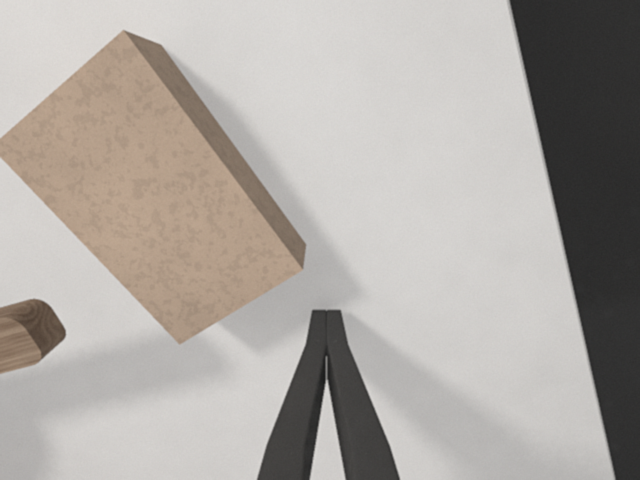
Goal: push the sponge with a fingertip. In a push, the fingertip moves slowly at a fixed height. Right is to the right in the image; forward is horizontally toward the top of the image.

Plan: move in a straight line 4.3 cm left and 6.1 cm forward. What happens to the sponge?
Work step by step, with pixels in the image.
The push goes from (326, 326) to (236, 216).
In the image, it goes mostly up.
The center of mass is at (171, 202). Projected to the push's height, it's at (179, 197).
The push's line passes right of the center of mass.
Pushing up, right of the center of mass, turns it counterclockwise.
Answer: It slides, and turns counterclockwise by about 10° (seen from above).

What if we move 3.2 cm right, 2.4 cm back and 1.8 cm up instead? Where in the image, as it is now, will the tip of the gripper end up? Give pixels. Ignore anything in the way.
(389, 388)
